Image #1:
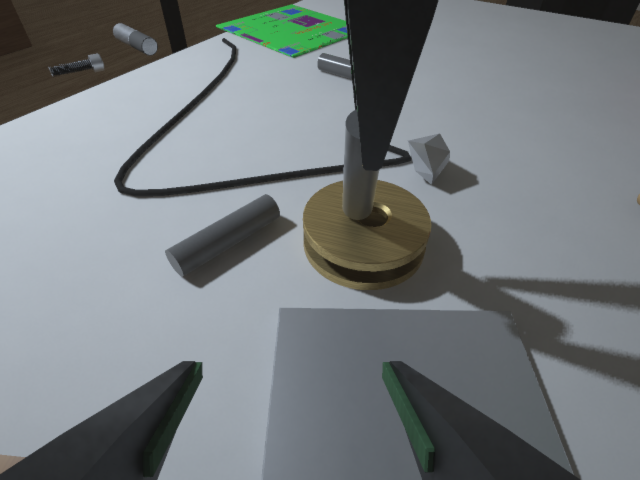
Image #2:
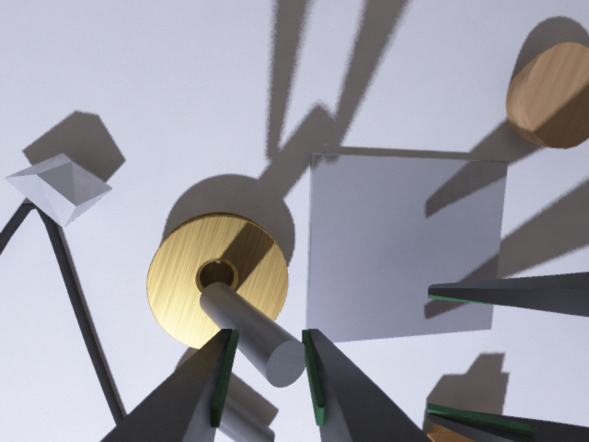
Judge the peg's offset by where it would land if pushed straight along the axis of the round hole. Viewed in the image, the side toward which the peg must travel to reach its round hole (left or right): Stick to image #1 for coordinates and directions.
Right
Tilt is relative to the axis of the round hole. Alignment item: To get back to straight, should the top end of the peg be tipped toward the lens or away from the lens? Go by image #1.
The top end should be tipped 20° away from the lens.
